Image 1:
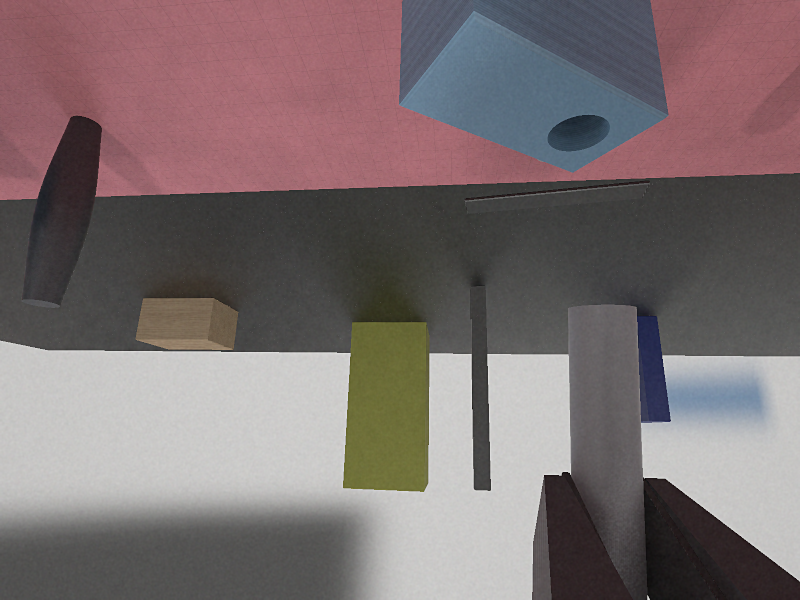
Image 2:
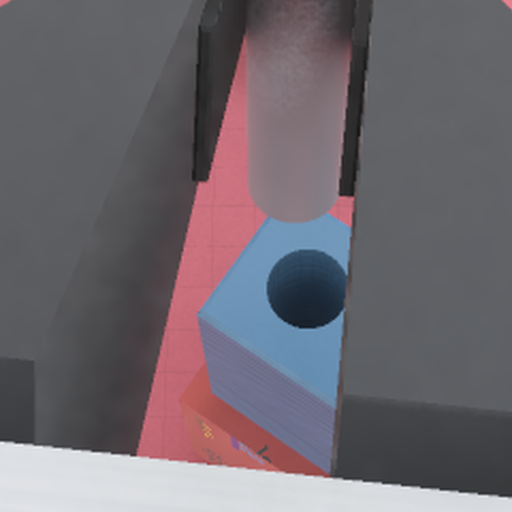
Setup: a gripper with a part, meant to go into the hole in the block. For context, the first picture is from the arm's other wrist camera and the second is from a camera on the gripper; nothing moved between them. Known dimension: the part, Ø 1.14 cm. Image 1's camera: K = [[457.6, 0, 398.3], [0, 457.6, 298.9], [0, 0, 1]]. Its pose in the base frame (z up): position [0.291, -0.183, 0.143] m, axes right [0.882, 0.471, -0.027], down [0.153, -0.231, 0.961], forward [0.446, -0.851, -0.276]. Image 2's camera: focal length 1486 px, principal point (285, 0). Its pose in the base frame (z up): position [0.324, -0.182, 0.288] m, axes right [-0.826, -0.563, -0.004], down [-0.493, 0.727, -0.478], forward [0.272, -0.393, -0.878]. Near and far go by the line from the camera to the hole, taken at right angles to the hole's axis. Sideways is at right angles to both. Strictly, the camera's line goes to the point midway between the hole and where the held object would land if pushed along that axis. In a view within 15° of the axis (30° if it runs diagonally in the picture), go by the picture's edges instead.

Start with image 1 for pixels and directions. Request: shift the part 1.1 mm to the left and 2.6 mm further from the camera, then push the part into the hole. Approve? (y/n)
No. That move goes the wrong way. Tilt the part's back end 4 deg to the right and 8 deg nearer to the camera, pivoting on its leading end. Shift the part 1.1 mm to the left and 2.6 mm nearer to the camera. Then push it straight in.
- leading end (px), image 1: (601, 308)
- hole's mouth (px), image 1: (578, 134)
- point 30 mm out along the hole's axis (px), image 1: (591, 278)
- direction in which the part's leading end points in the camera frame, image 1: [0.03, -0.99, 0.13]
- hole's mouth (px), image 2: (307, 288)
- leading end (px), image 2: (294, 181)
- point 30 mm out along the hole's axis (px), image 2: (309, 213)
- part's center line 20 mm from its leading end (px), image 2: (298, 88)
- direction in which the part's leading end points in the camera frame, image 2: [-0.01, 0.61, 0.80]
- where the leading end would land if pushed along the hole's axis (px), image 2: (294, 273)
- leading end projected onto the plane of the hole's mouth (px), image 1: (584, 140)
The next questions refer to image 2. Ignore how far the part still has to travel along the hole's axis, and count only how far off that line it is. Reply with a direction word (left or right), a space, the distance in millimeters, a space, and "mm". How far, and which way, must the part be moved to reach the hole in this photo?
right 1.9 mm
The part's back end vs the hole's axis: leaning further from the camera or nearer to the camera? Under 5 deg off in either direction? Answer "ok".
further
